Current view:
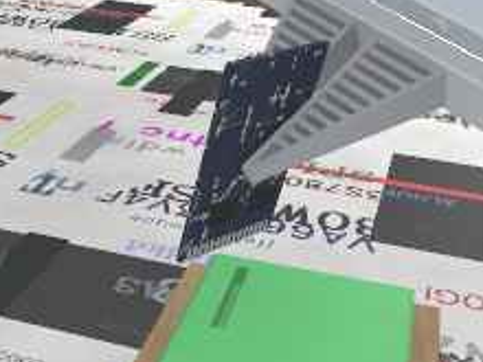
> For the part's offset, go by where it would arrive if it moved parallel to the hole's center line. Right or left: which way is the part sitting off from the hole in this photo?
left
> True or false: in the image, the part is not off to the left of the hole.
False
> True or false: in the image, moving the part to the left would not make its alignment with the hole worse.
False
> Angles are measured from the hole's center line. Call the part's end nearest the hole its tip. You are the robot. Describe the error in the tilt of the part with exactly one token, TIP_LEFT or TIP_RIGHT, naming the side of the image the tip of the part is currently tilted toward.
TIP_LEFT
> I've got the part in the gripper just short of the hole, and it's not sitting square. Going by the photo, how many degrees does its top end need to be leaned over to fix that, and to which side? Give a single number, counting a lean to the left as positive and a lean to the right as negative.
8°
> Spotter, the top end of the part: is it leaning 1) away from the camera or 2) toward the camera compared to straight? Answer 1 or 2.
2
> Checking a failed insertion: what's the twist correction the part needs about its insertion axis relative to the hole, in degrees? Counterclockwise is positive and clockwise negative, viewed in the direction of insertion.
32°
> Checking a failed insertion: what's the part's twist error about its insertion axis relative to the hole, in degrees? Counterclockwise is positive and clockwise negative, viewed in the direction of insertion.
-32°
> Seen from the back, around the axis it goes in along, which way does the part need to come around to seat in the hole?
Counterclockwise
